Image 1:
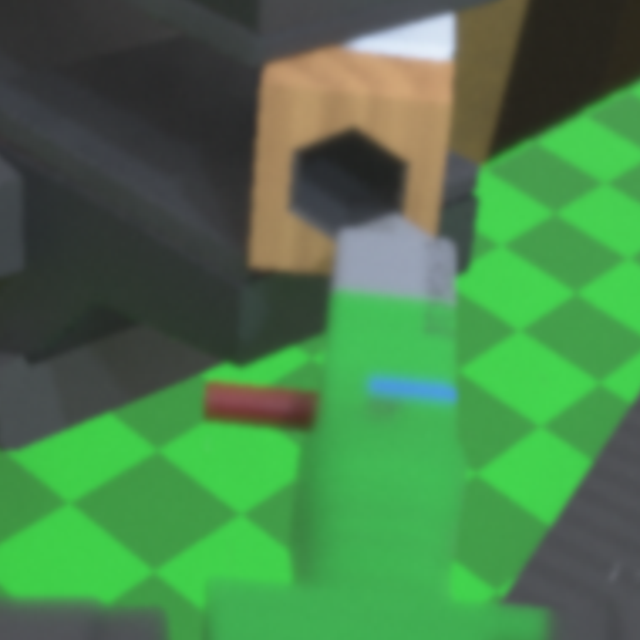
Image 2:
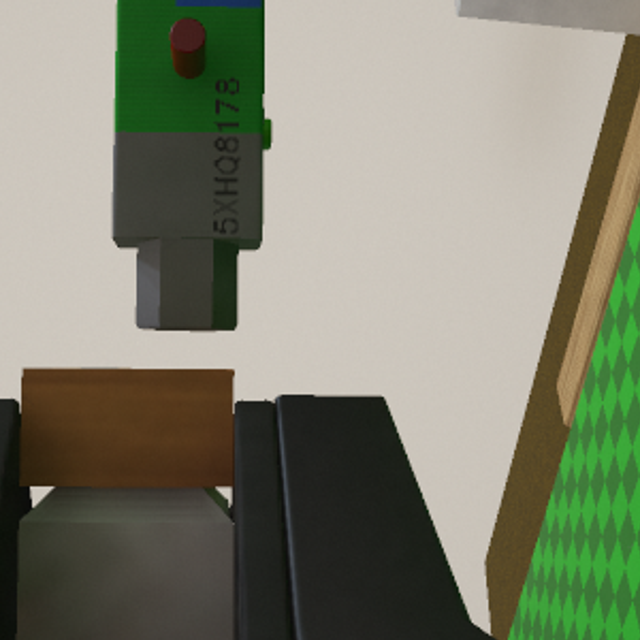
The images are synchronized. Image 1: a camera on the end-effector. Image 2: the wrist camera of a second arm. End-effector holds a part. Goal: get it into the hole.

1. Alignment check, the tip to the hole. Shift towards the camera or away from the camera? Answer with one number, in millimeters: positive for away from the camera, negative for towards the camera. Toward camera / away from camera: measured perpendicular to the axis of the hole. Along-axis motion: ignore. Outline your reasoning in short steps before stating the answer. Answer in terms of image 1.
Image 1: tip at (390, 260), hole at (348, 186)
Image 2: tip at (186, 329), hole at (133, 368)
Let g be the gap along the axis, d the offset away from image 1's camera, and s the offset to the right in image 1
s ≈ 2.8 mm
In image 1 it looks 3.8 mm out along the axis: 0.44 g + 0.9 d - 0.03 s = 3.8
In image 2 it looks 2.4 mm out along the axis: 1.0 g = 2.4
Solving: g = 2.4 mm, d = 3.1 mm
Answer: -3.1

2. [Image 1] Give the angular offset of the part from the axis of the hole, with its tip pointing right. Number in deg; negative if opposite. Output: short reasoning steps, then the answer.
Tip at (390, 260)
30 mm back along its center line: (371, 609)
If it were straight, that would be at (365, 604)
The difference has a component of 6.6 px right
At about 24.0 px/mm, that's 6.6 / 24.0 = 0.3 mm
Its rear end leans asin(0.3 / 30) = 1° that way, so its tip points left
Answer: -1

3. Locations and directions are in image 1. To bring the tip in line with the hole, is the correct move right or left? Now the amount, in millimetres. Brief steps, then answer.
Tip at (390, 260), hole at (348, 186)
Gap along the axis ≈ 2.4 mm
Pushed straight in, it lands at (391, 240)
Its miss has a component of 48.7 px right
Scale that way ≈ 17.6 px/mm
Offset = 48.7 / 17.6 = 2.8 mm
Answer: 2.8 mm left
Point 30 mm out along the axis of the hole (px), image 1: (308, 503)
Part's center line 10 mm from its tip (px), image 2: (188, 168)
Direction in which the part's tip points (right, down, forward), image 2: [-0.01, 0.99, -0.11]
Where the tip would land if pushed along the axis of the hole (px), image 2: (186, 368)

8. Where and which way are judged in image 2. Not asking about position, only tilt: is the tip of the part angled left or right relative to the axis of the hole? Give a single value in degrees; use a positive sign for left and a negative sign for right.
1
